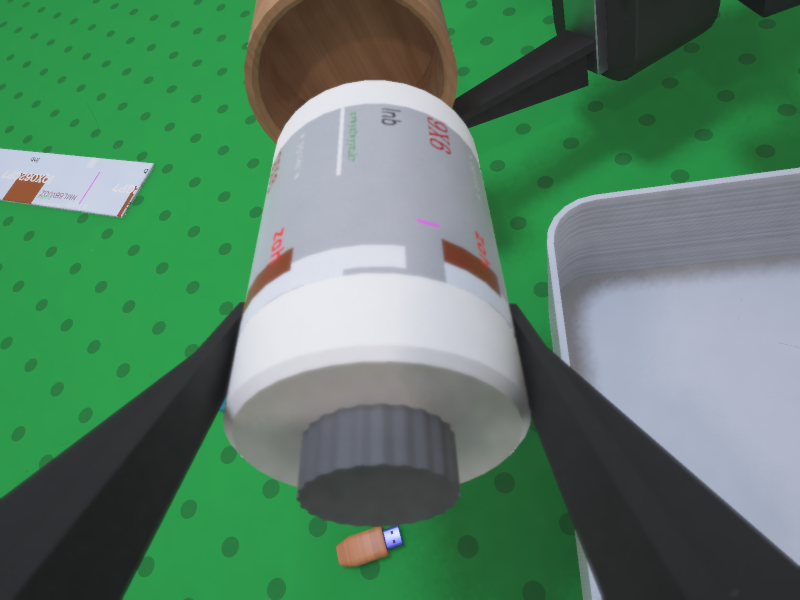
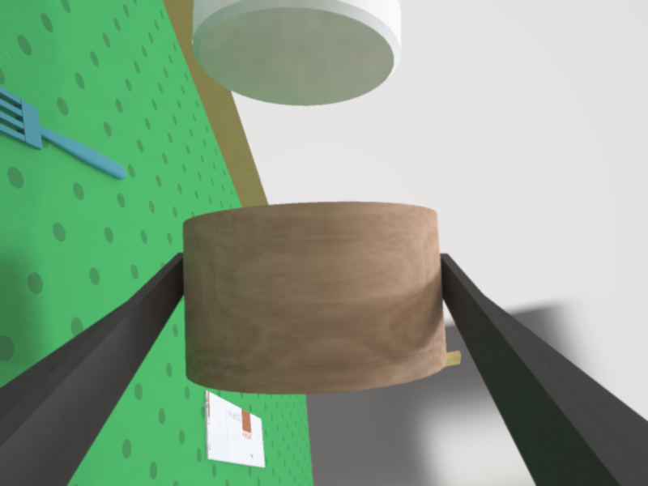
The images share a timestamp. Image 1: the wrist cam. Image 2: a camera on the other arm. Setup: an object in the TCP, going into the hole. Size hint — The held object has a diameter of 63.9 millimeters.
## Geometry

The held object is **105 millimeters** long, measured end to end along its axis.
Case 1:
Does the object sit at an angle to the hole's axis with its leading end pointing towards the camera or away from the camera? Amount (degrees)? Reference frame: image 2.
1° towards

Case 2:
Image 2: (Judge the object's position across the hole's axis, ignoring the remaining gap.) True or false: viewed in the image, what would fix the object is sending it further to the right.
True

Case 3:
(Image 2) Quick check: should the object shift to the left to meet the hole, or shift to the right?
It should shift to the right.

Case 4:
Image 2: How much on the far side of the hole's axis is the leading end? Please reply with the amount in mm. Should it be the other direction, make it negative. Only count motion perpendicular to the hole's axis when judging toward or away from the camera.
-6.3

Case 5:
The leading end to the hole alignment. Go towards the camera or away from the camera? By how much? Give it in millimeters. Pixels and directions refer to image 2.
6.3 mm away

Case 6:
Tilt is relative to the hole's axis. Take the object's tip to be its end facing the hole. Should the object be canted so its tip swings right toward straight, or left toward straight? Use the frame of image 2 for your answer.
Right

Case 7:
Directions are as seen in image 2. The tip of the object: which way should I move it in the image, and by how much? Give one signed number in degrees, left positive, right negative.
-3°
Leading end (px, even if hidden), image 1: [376, 172]
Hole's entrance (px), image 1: [352, 89]
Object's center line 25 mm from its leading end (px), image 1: [377, 225]
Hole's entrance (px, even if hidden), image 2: [311, 223]
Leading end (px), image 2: [297, 66]
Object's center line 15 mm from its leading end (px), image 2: [298, 21]
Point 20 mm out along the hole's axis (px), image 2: [308, 161]
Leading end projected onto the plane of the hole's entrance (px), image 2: [304, 220]
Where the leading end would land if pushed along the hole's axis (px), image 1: [370, 88]

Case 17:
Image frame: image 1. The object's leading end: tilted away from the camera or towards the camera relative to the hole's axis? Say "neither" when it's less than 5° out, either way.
neither

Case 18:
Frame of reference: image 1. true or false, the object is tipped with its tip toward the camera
false
